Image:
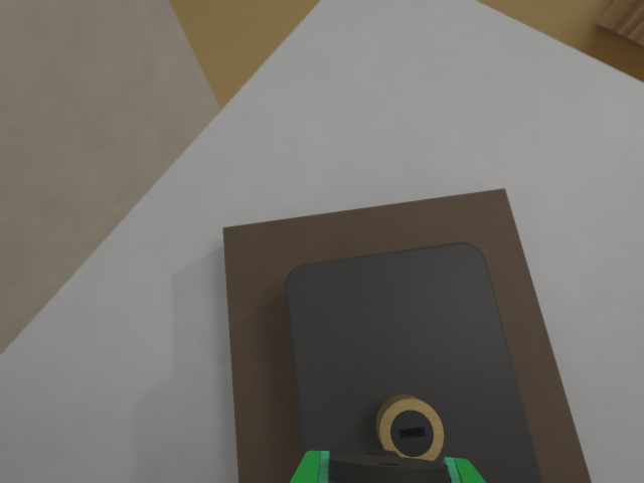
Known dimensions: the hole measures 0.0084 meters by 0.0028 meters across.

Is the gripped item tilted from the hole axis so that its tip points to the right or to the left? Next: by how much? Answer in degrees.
right, 4°
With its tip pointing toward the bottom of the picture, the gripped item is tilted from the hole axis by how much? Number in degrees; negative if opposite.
9
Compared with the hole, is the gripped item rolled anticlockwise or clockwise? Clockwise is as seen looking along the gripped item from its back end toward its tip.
clockwise
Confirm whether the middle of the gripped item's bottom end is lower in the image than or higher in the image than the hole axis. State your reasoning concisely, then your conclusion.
Tip at [381, 454], hole at [412, 433]
Gap along the axis ≈ 10.2 mm
Pushed straight in, it lands at [378, 446]
Its miss has a component of 13.5 px toward the bottom of the picture
Scale that way ≈ 3.39 px/mm
Offset = 13.5 / 3.39 = 4.0 mm
Answer: lower
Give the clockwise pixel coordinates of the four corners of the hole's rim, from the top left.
[398, 430], [423, 426], [425, 436], [400, 439]
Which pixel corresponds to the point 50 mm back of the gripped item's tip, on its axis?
[389, 476]
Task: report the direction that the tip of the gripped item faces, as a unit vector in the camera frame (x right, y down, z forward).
[0.11, 0.42, 0.90]
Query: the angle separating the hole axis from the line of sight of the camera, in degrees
14°
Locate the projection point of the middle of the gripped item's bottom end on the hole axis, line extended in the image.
[418, 440]
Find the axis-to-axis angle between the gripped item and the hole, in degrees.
10°
